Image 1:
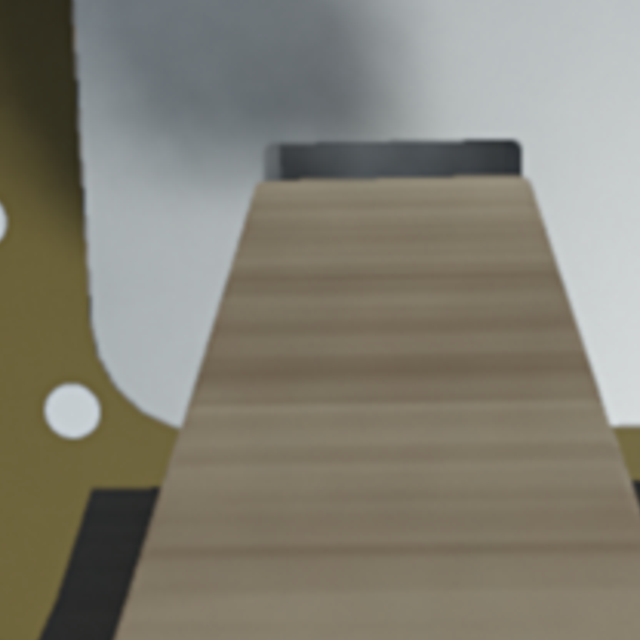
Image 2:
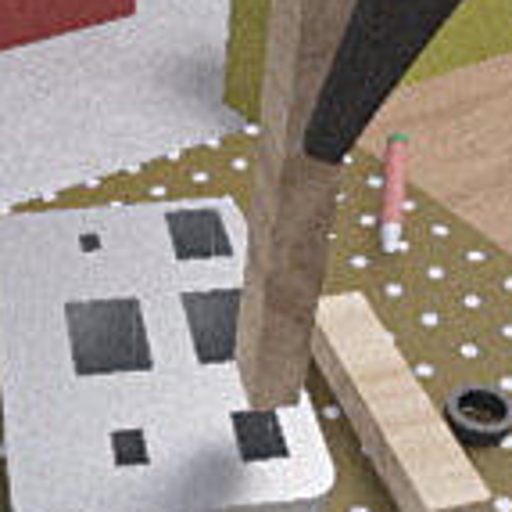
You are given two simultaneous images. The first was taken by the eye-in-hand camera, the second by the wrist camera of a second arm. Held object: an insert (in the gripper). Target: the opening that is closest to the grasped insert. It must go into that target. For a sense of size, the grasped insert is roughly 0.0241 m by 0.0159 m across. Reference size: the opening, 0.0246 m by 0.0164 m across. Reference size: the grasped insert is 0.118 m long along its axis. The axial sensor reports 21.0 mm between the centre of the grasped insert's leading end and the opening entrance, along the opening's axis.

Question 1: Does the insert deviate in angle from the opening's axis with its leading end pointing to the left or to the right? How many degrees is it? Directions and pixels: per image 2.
0°
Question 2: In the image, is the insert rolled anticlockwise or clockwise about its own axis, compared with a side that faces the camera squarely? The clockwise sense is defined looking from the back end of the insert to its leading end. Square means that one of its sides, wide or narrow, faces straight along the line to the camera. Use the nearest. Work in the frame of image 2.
anticlockwise
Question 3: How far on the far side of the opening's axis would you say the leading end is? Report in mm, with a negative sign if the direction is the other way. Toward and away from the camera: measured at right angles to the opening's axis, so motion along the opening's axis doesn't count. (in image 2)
0
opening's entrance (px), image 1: (392, 228)
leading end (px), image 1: (393, 271)
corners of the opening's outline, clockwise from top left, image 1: (262, 143), (523, 137), (520, 311), (267, 315)
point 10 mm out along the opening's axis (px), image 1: (393, 248)
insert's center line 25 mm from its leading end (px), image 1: (393, 335)
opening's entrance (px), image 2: (259, 434)
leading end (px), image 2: (266, 382)
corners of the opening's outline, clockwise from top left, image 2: (227, 410), (275, 406), (292, 458), (242, 463)
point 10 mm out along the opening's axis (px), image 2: (262, 410)
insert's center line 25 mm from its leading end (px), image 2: (276, 312)
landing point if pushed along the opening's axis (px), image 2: (259, 434)
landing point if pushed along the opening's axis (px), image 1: (392, 227)
